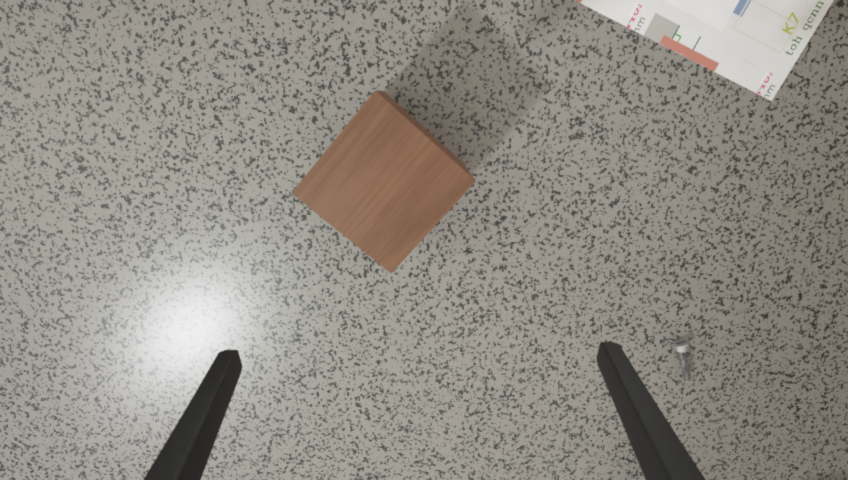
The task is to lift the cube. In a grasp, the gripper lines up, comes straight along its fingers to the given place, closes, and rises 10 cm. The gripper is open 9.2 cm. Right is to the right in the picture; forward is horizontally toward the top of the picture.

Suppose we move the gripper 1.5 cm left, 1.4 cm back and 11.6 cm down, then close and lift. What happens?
The fingers miss it, and close on air.
